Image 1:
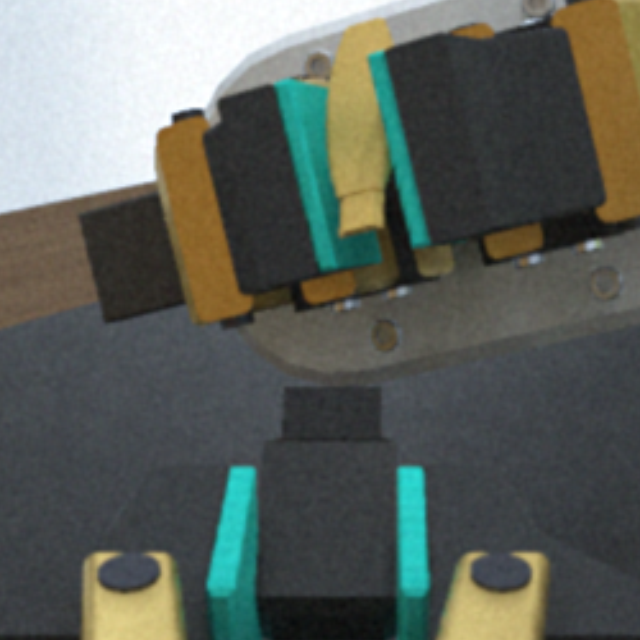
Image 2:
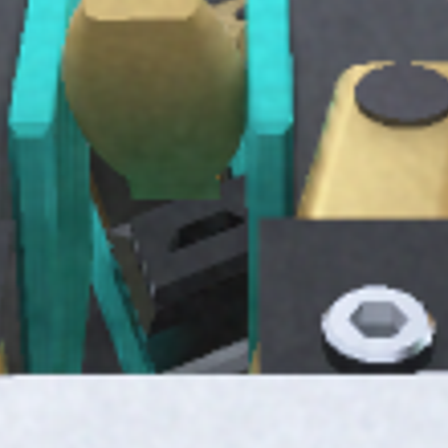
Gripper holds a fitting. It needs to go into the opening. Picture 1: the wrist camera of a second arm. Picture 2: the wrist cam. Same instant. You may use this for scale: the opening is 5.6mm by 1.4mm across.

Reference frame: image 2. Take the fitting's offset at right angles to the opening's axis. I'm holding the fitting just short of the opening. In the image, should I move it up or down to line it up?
up

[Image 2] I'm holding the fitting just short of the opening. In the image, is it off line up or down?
down

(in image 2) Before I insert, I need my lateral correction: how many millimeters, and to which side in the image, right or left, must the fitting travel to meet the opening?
1.0 mm, right

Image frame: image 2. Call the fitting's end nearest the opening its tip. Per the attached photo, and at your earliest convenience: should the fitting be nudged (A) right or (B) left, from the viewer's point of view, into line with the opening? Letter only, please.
A

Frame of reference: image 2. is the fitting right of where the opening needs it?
no

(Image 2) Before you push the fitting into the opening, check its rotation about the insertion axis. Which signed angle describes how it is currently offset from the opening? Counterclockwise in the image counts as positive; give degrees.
-21.6°

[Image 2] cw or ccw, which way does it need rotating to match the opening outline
ccw

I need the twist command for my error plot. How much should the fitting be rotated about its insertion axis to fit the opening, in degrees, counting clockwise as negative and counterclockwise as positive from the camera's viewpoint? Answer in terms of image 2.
21.6°
